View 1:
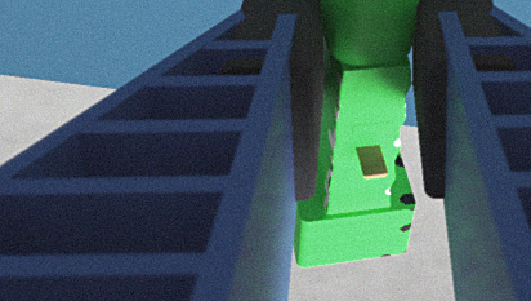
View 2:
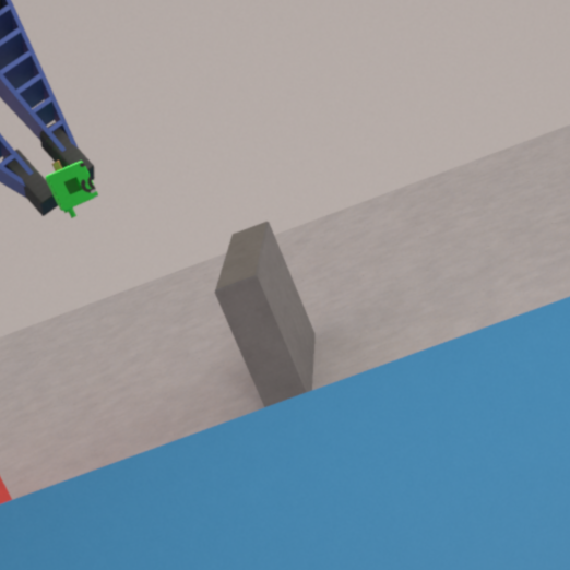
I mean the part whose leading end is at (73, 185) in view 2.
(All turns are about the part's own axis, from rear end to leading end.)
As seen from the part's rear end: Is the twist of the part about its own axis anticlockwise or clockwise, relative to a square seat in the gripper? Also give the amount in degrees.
anticlockwise, 12°
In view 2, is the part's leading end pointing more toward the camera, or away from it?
toward
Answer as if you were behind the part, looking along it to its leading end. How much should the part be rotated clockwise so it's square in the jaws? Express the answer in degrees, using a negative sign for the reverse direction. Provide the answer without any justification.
12
